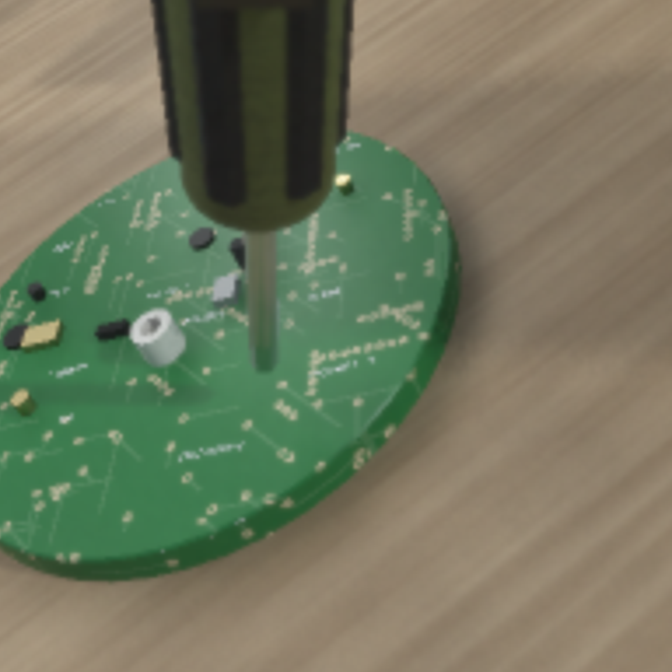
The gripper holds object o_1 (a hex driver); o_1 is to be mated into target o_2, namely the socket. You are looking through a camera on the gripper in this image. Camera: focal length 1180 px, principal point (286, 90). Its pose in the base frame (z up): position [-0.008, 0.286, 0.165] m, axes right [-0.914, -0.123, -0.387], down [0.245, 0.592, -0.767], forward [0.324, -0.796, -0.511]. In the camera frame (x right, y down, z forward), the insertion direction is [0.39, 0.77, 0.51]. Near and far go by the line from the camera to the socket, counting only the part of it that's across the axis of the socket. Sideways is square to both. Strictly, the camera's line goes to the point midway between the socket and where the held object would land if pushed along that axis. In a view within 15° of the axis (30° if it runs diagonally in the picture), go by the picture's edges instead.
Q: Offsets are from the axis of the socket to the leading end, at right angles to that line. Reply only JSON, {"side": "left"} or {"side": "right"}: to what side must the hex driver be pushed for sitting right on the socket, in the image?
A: {"side": "left"}
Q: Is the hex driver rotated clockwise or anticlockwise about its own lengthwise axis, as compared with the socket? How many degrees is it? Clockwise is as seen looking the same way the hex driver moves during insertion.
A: Hard to tell from this view: somewhere between 46 degrees clockwise and 8 degrees anticlockwise. I'd look again from closer, or from another side.
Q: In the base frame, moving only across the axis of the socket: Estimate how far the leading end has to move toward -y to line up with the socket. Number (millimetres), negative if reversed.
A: 20.0
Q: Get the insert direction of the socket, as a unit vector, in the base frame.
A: [0.00, 0.00, -1.00]
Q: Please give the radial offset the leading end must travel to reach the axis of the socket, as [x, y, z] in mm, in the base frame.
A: [30.6, -20.0, 0.0]
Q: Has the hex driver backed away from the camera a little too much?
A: No
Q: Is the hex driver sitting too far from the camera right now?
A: No
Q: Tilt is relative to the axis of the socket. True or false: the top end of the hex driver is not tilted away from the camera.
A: True
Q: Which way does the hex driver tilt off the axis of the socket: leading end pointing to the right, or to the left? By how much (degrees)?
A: 13 degrees left
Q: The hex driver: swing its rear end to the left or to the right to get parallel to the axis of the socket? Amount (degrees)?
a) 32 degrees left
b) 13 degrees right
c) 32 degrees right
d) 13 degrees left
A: d
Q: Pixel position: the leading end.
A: (264, 363)
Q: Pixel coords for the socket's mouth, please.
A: (150, 326)
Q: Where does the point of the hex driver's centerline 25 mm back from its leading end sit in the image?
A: (261, 290)
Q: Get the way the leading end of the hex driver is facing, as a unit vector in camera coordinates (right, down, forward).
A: [0.00, 0.66, 0.75]
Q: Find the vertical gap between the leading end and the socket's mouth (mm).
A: 4.1
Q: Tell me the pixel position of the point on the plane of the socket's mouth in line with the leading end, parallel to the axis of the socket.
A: (272, 377)
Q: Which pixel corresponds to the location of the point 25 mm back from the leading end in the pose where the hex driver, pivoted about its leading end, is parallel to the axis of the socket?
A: (206, 268)
